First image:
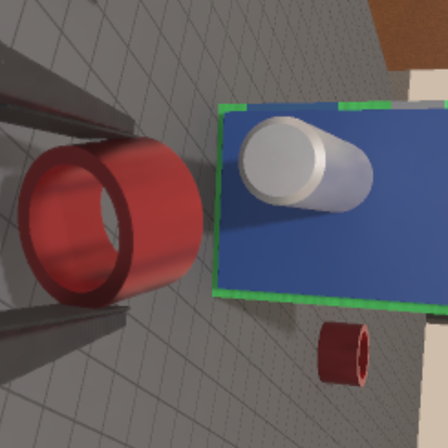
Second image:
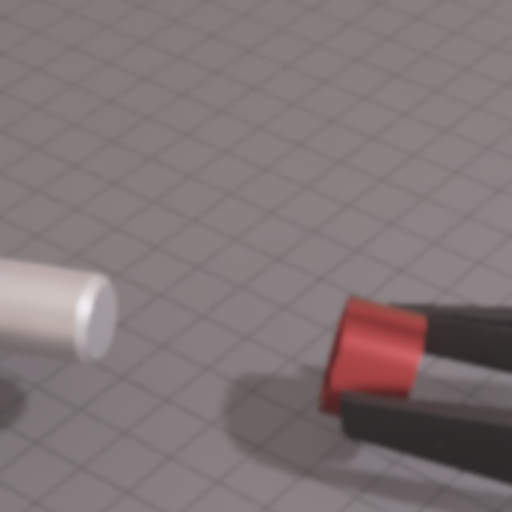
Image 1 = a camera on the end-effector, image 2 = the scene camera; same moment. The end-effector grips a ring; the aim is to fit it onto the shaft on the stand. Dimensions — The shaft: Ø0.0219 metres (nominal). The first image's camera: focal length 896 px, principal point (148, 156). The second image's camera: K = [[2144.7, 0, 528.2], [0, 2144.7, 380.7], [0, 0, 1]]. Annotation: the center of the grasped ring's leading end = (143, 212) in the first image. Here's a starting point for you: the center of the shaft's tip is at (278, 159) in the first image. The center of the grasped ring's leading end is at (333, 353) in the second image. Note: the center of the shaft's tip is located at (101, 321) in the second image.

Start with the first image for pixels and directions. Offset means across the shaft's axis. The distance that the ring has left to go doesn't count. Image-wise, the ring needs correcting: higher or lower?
Higher
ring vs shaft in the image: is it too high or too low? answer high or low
low
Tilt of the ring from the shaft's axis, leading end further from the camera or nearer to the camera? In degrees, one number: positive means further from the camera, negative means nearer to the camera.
-16
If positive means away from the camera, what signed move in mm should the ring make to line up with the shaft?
-9.2 mm
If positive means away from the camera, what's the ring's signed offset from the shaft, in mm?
+9.2 mm
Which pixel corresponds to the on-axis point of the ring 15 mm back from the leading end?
(87, 224)
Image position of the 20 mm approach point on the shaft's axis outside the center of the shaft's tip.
(253, 152)
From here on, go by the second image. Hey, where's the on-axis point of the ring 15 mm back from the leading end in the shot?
(393, 369)
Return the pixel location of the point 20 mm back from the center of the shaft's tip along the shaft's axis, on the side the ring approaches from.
(181, 334)
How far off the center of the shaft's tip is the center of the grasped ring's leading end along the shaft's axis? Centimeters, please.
5.26 cm
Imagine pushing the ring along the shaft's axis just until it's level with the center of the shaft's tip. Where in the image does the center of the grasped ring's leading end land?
(130, 320)
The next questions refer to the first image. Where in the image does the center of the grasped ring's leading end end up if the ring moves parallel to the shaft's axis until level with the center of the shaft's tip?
(232, 218)
